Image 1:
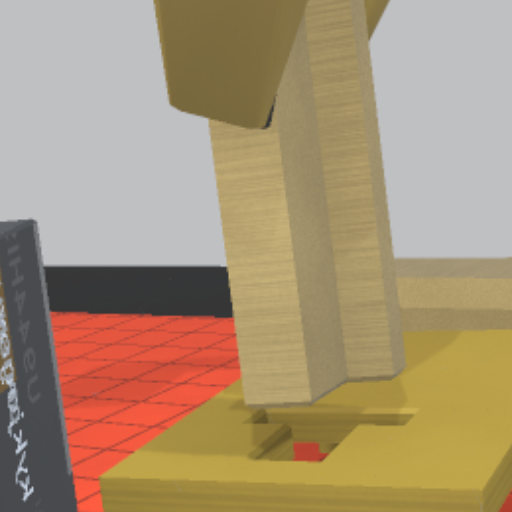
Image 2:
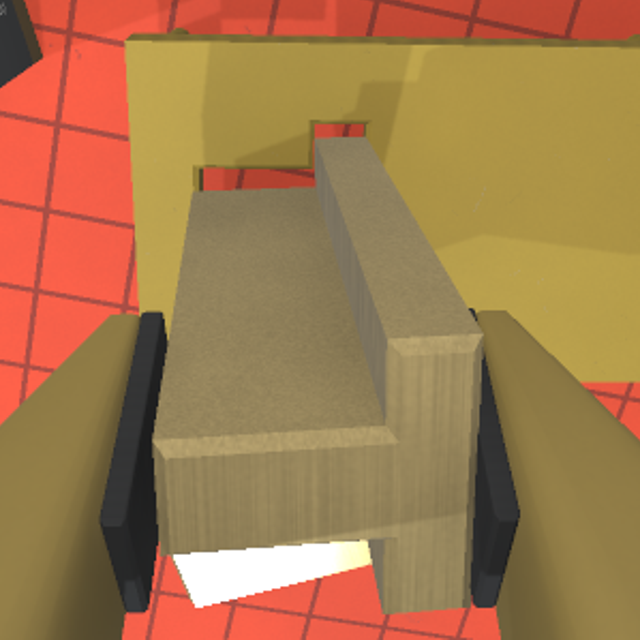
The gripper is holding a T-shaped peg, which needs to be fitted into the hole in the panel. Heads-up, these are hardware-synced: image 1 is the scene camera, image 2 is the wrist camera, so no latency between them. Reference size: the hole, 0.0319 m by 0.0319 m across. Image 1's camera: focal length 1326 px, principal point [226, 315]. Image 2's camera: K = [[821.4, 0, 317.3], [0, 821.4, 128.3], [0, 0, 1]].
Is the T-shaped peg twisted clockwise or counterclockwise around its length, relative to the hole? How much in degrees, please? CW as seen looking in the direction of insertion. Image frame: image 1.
Counterclockwise, 1 degree

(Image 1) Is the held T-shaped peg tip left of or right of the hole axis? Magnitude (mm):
Left, 0.3 mm

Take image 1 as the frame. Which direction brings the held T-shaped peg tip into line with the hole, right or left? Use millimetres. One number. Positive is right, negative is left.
0.3

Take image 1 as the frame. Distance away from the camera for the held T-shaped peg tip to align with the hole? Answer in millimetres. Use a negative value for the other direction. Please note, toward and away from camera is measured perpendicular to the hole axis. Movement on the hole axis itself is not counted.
0.0

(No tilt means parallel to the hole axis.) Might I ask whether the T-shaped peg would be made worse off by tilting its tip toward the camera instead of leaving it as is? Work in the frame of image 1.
Yes

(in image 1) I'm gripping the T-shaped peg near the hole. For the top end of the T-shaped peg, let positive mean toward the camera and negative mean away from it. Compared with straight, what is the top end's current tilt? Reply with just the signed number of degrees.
-5

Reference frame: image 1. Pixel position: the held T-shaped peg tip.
[307, 392]

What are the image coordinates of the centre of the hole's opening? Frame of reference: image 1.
[312, 432]

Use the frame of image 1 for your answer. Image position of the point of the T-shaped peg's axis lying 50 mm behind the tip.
[274, 132]

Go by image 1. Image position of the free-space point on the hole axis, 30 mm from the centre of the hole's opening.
[296, 280]

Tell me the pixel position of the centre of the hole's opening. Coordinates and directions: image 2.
[281, 203]

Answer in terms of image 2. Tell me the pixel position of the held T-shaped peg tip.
[280, 219]

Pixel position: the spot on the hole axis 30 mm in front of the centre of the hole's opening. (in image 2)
[276, 276]

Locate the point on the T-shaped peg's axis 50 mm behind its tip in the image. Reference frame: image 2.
[300, 359]

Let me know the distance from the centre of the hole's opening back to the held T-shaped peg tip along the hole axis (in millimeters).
8.1 mm

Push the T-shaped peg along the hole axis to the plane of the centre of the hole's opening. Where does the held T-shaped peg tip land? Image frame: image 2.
[281, 202]

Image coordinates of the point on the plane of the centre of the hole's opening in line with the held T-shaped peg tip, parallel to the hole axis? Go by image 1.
[311, 432]

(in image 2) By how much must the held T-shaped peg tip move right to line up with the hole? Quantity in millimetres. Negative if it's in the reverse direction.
0.1
